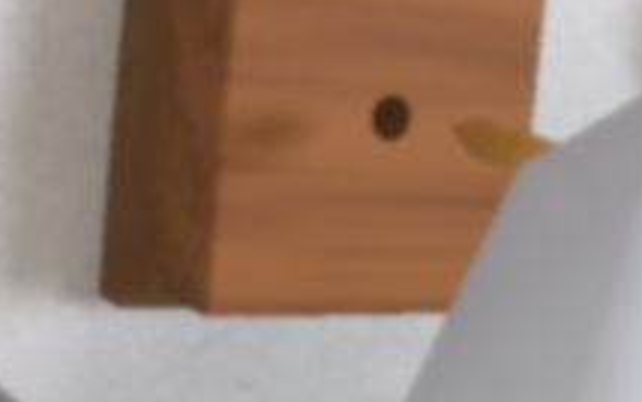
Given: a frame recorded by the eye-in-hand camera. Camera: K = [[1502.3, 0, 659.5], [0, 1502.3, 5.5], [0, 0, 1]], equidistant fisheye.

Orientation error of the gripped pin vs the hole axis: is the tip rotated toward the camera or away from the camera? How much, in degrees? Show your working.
Tip at (453, 127)
10 mm back along its center line: (508, 147)
If it were straight, that would be at (518, 141)
The difference has a component of 7.6 px toward the camera
At about 9.71 px/mm, that's 7.6 / 9.71 = 0.8 mm
Its tail end leans asin(0.8 / 10) = 5° that way, so its tip points away from the camera
Answer: Away, 5°
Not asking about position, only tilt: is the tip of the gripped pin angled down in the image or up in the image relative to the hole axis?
Up
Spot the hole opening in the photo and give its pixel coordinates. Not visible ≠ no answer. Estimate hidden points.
(391, 118)
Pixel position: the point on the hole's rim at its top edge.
(396, 96)
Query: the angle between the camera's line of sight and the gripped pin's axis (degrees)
29°
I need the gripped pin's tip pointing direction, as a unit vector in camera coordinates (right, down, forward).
[-0.58, -0.10, 0.81]
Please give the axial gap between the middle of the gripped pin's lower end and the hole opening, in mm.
11.5 mm
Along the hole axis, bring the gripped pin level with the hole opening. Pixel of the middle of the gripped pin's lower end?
(388, 112)
